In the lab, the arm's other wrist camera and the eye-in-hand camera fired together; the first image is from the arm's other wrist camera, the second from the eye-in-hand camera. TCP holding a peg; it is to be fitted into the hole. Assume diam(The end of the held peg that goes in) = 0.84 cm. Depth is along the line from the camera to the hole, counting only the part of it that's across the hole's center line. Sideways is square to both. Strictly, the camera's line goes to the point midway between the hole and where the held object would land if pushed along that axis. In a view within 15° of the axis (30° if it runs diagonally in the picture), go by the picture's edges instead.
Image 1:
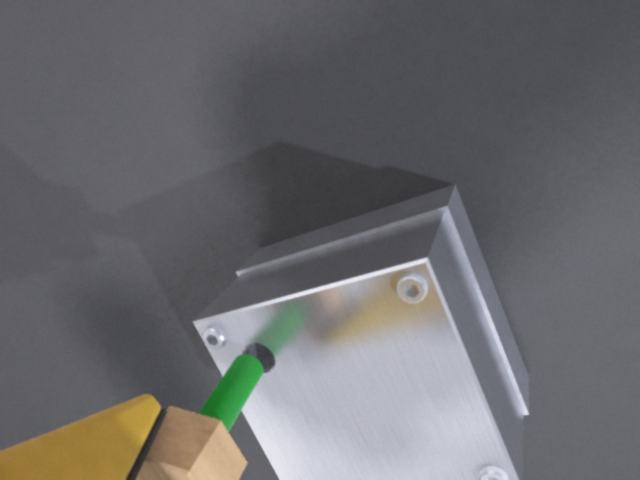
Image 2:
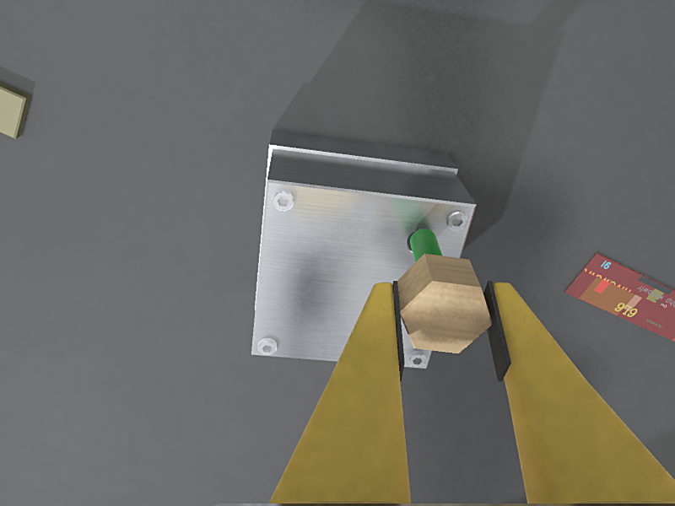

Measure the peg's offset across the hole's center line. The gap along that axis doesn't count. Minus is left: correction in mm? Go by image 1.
0.8 mm
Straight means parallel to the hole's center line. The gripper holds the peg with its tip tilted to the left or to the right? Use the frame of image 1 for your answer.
The tip is tilted to the left.
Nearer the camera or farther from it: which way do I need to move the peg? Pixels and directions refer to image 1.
Nearer the camera.
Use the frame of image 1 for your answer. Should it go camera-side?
Yes.
